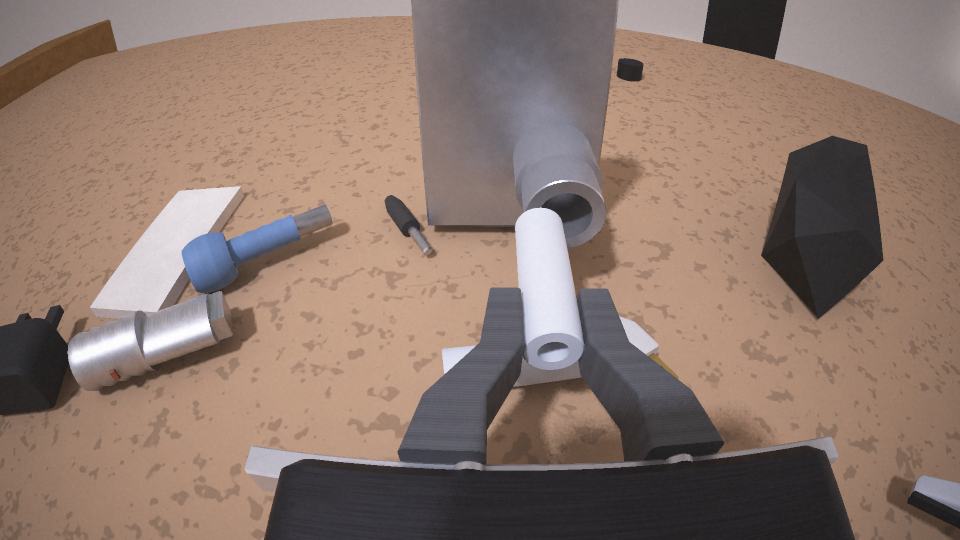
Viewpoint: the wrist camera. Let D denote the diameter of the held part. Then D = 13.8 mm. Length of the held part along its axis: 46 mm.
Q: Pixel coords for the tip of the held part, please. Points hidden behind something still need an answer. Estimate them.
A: (538, 227)
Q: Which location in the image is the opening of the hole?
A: (565, 216)
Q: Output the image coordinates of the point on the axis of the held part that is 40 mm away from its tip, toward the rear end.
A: (551, 333)
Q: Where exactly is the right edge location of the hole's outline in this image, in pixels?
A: (592, 212)
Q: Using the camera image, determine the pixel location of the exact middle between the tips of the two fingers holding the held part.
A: (547, 307)
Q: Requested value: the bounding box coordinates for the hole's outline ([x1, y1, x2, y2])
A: [538, 193, 592, 238]
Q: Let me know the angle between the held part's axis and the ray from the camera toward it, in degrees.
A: 37°
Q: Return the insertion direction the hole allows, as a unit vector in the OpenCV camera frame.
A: [0.02, -0.66, 0.75]
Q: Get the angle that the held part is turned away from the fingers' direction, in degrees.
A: 0°
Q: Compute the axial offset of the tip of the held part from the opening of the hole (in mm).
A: 9.8 mm
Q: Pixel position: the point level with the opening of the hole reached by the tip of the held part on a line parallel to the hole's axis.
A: (536, 208)
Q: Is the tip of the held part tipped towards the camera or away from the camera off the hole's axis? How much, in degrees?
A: 0°
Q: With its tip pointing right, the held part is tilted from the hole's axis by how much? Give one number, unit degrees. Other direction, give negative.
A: 0
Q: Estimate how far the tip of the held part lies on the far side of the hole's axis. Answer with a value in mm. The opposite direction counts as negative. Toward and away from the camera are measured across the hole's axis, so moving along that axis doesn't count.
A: -4.8
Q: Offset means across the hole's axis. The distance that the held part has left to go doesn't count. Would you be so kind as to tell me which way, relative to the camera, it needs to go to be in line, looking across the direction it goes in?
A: Away from the camera
